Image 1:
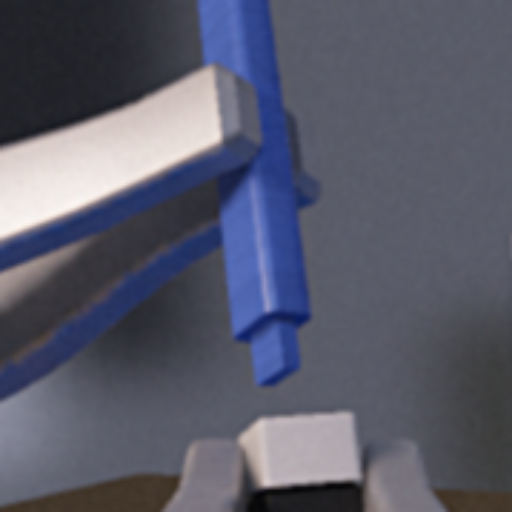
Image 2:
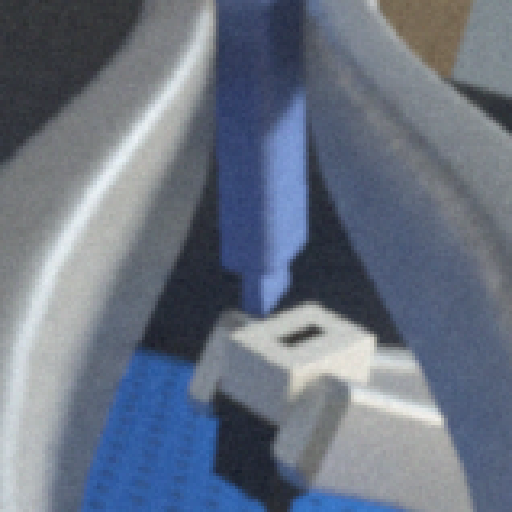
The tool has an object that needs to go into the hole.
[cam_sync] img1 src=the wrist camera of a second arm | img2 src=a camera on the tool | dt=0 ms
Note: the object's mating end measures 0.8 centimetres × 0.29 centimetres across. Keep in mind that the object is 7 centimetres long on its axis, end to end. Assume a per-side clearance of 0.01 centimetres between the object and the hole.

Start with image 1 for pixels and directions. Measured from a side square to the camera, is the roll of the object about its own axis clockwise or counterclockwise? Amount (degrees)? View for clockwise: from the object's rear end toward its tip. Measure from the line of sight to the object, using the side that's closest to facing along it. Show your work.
Across its tip, its midline runs from [269, 376] to [287, 377]
Square to the camera, that would run from [268, 378] to [288, 375]
So it's rolled about 32° counterclockwise
Final answer: Counterclockwise, 32°

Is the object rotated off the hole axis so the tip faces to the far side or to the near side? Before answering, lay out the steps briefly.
Tip at [278, 377]
50 mm back along its center line: [243, 85]
If it were straight, that would be at [247, 57]
The difference has a component of 22.2 px to the far side
At about 2.52 px/mm, that's 22.2 / 2.52 = 8.8 mm
Its rear end leans asin(8.8 / 50) = 10° that way, so its tip points to the near side
Final answer: Near side

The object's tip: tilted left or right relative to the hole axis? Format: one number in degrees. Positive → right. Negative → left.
+1

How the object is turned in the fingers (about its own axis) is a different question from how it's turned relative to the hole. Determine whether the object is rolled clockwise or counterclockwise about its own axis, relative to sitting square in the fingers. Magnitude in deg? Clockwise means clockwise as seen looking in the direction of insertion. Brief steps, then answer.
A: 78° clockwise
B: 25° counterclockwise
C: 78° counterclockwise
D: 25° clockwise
Across its tip, its midline runs from [269, 376] to [287, 377]
Square in the fingers, that would run from [272, 374] to [284, 379]
So it's rolled about 25° clockwise
Final answer: D

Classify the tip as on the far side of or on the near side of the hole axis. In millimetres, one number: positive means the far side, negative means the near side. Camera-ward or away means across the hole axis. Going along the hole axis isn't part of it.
+8.3

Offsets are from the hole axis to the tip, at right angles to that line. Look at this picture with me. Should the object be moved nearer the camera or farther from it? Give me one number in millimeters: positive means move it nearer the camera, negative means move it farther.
+8.3 mm

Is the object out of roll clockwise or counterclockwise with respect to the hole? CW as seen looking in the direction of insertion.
Counterclockwise

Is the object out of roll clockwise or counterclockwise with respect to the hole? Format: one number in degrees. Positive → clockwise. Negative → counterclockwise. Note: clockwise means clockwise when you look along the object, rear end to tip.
-21
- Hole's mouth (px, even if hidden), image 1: [294, 425]
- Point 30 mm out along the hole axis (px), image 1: [273, 214]
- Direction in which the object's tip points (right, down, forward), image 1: [0.12, 0.97, -0.23]
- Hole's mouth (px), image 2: [301, 335]
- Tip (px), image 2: [265, 299]
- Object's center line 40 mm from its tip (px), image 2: [258, 20]
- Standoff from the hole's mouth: 8.1 mm
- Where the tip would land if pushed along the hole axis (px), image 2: [259, 352]
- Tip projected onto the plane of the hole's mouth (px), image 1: [283, 433]
